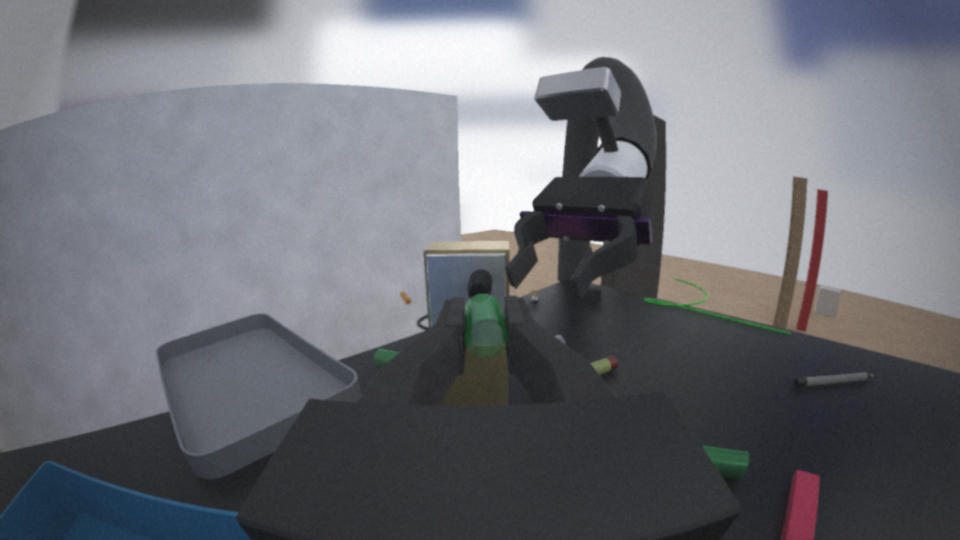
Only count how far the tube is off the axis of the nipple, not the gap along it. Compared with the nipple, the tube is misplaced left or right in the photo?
Right
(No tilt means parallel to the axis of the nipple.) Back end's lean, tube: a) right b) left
a
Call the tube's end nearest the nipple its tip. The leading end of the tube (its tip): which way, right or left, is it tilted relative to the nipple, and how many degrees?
Left, 6°
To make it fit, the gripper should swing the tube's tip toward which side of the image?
Right
